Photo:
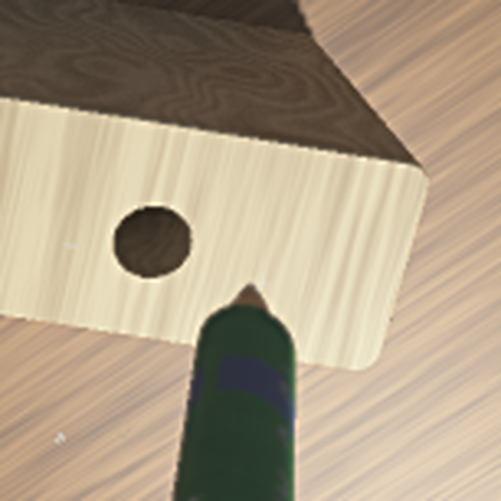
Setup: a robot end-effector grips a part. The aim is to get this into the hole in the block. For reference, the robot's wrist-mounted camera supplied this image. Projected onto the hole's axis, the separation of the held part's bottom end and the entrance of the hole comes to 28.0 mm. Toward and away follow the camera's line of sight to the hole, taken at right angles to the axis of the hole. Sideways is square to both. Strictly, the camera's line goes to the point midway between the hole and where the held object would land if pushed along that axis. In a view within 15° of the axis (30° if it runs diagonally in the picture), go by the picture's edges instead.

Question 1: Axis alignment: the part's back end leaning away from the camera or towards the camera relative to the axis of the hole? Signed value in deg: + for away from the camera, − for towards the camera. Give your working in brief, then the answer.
Leading end at x=251, y=286
30 mm back along its center line: x=238, y=435
If it were straight, that would be at x=345, y=478
The difference has a component of 64.7 px towards the camera
At about 10.02 px/mm, that's 64.7 / 10.02 = 6.5 mm
Its back end leans asin(6.5 / 30) = 13° that way, so its leading end points away from the camera
Answer: -13
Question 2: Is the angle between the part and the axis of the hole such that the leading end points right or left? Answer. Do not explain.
right
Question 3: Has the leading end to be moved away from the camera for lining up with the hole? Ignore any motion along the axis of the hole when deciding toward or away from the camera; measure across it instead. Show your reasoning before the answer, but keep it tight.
Leading end at x=251, y=286, hole at x=152, y=242
Gap along the axis ≈ 28.0 mm
Pushed straight in, it lands at x=192, y=166
Its miss has a component of 56.1 px towards the camera
Scale that way ≈ 7.06 px/mm
Offset = 56.1 / 7.06 = 7.9 mm
Answer: yes
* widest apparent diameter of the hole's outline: 81 px
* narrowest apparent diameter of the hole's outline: 72 px
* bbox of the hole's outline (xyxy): [112, 205, 192, 278]
